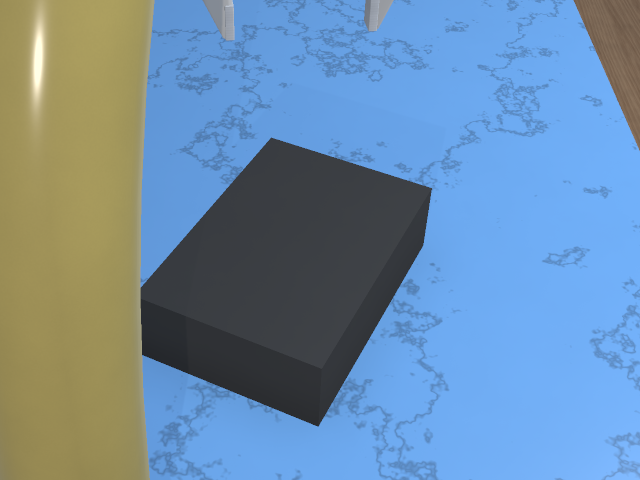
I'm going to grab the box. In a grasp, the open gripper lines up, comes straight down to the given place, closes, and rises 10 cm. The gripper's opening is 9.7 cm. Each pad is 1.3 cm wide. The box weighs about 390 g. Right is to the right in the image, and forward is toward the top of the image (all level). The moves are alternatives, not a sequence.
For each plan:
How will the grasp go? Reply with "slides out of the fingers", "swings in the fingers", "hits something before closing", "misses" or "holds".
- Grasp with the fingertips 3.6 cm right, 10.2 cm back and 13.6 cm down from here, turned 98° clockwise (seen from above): hits something before closing
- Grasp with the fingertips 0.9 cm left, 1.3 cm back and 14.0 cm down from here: slides out of the fingers
